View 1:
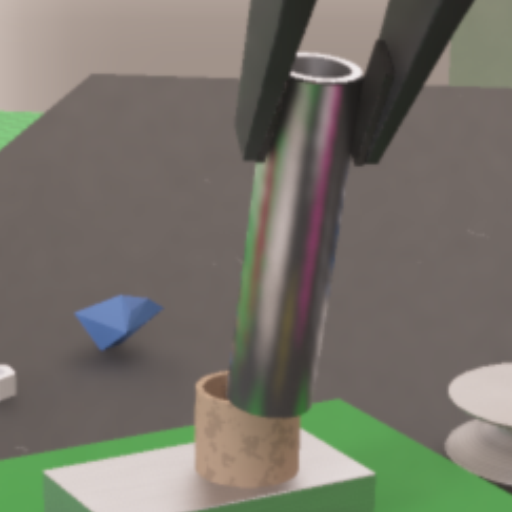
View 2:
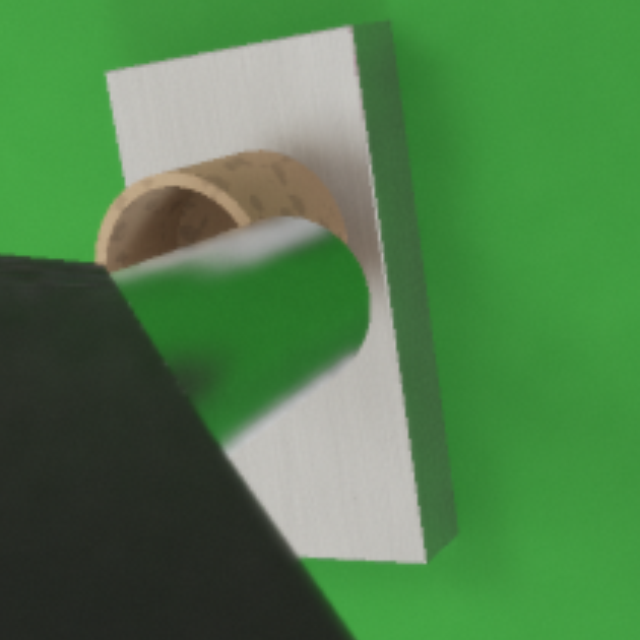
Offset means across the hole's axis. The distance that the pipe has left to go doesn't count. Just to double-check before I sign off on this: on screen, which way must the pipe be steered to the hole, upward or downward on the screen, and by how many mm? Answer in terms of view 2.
Upward, 9.6 mm
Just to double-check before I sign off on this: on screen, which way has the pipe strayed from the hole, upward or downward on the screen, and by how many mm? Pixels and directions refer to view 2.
Downward, 9.6 mm
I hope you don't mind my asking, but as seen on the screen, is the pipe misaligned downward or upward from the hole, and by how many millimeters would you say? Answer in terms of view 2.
Downward, 9.6 mm
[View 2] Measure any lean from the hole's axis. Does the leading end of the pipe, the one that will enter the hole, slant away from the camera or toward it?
away
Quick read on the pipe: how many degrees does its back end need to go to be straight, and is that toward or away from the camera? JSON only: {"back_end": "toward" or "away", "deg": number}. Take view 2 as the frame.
{"back_end": "away", "deg": 9}
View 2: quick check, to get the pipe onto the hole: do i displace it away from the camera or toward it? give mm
away from the camera, 17.5 mm
